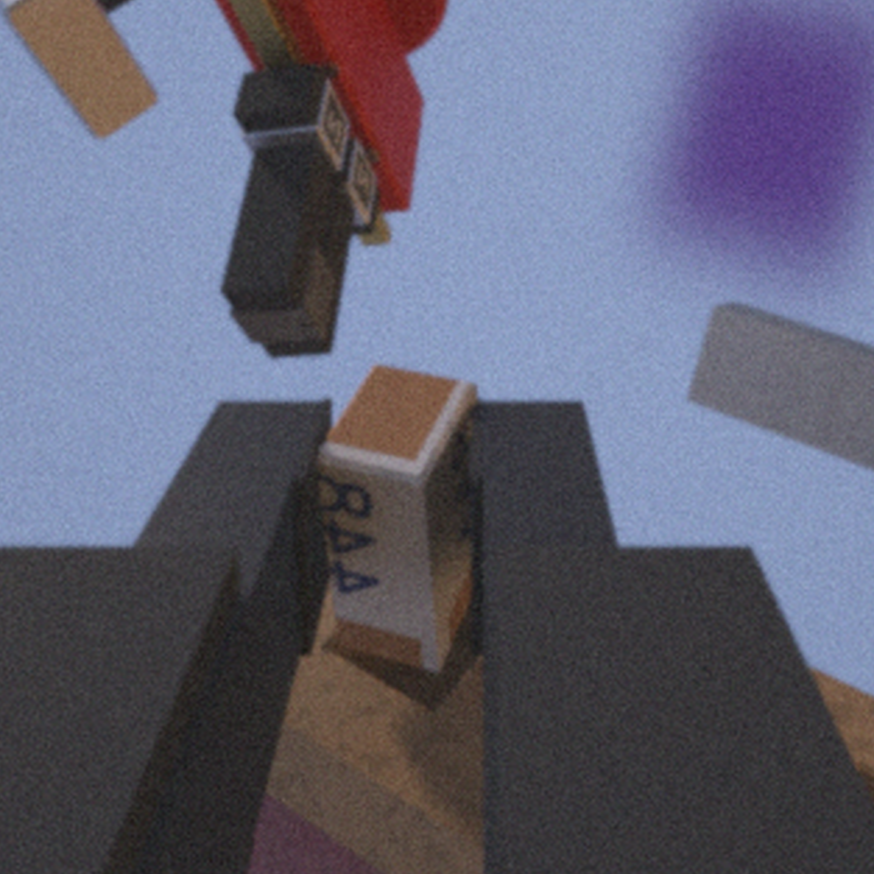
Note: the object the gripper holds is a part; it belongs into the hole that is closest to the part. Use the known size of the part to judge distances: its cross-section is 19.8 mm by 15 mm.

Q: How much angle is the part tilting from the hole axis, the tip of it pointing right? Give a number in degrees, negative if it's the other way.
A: 2

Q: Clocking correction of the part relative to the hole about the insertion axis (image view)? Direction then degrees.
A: CW 15 deg

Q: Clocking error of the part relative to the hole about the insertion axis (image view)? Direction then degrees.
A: CCW 15 deg

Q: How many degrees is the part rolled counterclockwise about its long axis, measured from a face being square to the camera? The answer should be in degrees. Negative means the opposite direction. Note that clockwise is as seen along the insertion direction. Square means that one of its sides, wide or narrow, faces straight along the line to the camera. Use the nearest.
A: -26

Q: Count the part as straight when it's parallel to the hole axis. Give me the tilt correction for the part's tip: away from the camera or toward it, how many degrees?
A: Toward the camera, 3°

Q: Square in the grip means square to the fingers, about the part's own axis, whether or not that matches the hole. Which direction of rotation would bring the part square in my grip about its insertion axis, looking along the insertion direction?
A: Counterclockwise

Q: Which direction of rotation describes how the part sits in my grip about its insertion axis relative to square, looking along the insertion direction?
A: Clockwise
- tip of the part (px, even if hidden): (415, 607)
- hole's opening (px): (428, 621)
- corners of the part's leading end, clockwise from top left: (396, 551), (478, 571), (435, 670), (347, 645)
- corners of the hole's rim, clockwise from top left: (424, 545), (525, 596), (433, 709), (326, 646)
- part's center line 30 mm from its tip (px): (400, 457)
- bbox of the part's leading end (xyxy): [347, 551, 478, 670]
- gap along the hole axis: 4.0 mm
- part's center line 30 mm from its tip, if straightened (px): (408, 449)
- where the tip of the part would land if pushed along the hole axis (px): (415, 626)
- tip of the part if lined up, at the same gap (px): (427, 602)
